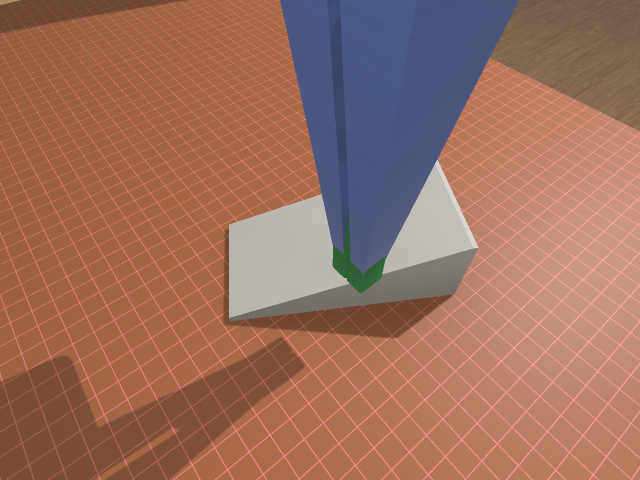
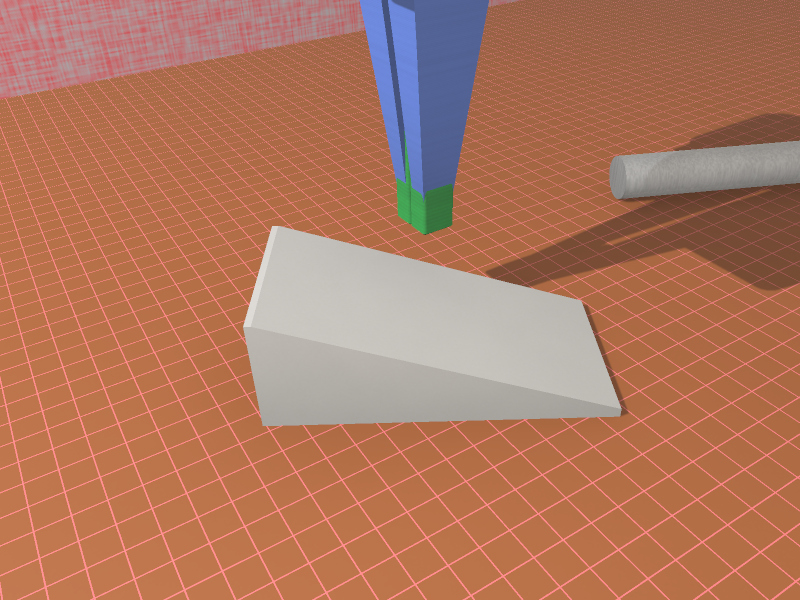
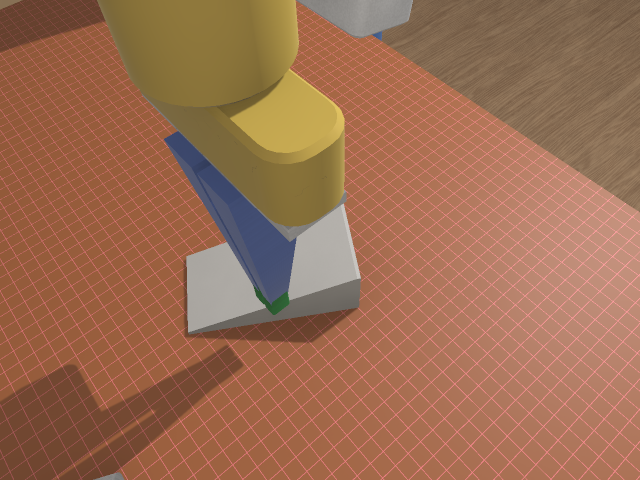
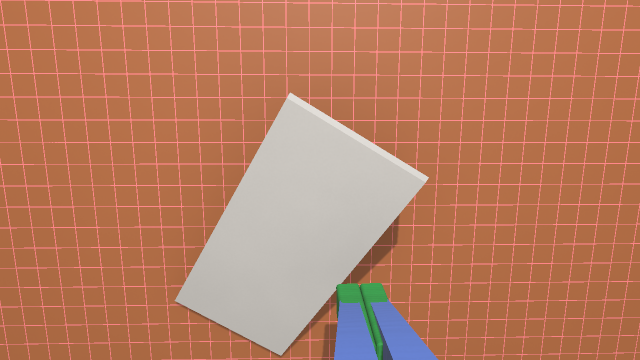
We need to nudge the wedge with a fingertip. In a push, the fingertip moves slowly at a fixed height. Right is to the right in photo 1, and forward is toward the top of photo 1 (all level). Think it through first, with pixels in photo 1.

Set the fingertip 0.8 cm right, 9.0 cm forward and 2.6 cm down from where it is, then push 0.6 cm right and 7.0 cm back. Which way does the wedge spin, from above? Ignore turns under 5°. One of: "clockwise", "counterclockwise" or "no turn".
Center of mass: (366, 240)
Path: (358, 163) to (380, 265)
Looking along the push, its line passes 0.5 cm left of the center of mass.
Pushing on the left turns it clockwise.
Answer: clockwise
